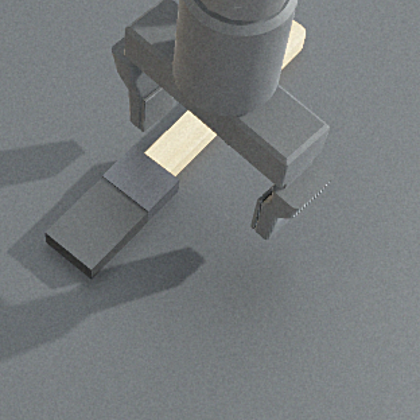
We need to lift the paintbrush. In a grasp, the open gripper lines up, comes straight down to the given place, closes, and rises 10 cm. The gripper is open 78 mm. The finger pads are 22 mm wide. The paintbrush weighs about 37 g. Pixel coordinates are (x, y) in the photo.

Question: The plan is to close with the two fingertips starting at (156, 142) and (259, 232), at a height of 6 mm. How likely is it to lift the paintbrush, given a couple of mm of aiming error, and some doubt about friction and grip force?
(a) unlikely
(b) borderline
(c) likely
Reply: b
